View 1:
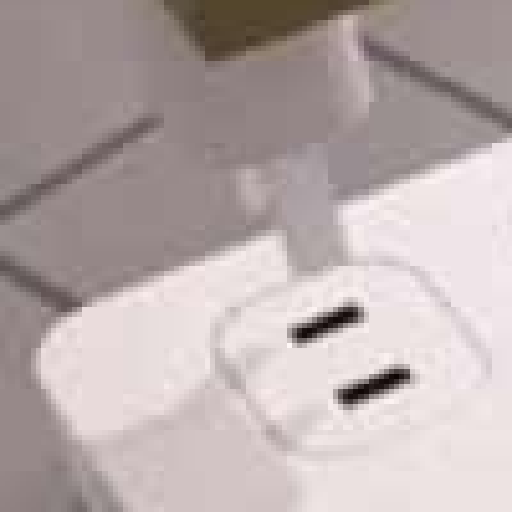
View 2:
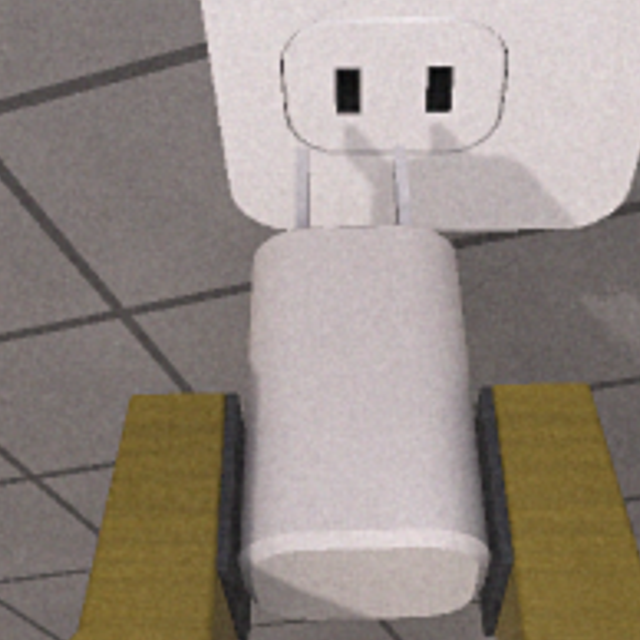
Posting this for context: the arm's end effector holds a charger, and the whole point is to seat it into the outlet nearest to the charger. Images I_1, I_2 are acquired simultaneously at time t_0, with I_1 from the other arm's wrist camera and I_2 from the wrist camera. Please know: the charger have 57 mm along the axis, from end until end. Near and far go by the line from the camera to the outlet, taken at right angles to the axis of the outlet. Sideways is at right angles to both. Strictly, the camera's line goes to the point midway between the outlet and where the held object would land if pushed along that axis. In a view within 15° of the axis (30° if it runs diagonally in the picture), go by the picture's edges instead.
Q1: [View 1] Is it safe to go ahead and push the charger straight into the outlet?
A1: No. Swing the charger's tail end 2 degrees away from the camera, pivoting on its leading end. Move the charger 2 mm right and 6 mm towards the camera. Then guide it straight in.
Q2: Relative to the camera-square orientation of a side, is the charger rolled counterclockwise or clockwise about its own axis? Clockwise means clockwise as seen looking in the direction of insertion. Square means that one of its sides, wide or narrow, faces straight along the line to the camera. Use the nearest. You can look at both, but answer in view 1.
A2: counterclockwise
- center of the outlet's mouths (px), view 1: (350, 354)
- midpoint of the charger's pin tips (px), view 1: (297, 236)
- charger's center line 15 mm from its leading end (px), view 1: (264, 126)
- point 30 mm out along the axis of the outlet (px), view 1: (288, 133)
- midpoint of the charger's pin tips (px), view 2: (351, 160)
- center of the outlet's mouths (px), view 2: (393, 90)
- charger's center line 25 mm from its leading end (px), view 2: (356, 316)
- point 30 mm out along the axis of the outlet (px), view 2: (397, 257)
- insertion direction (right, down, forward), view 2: [0.02, -0.76, 0.65]
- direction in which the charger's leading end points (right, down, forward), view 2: [-0.01, -0.77, 0.64]
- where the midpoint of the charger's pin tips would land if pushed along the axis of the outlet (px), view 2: (352, 94)
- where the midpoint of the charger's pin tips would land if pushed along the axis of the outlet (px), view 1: (323, 328)
